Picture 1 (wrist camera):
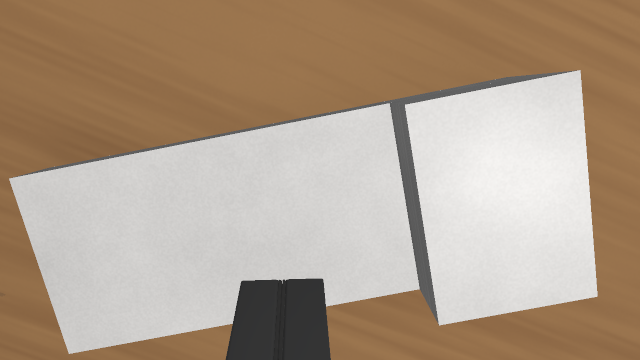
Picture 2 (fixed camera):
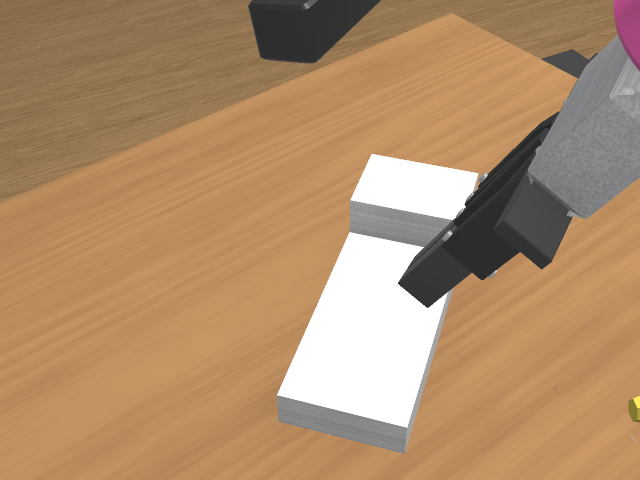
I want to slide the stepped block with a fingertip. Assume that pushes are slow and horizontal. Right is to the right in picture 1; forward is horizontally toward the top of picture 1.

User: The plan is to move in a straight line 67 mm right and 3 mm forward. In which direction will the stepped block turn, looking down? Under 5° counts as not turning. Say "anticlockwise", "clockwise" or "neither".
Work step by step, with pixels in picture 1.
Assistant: The push goes from (284, 299) to (536, 289).
In picture 1, it goes mostly right.
The center of mass is at (331, 210). Projected to the push's height, it's at (333, 228).
The push's line passes below the center of mass.
Pushing right, below the center of mass, turns it counterclockwise.
Answer: anticlockwise
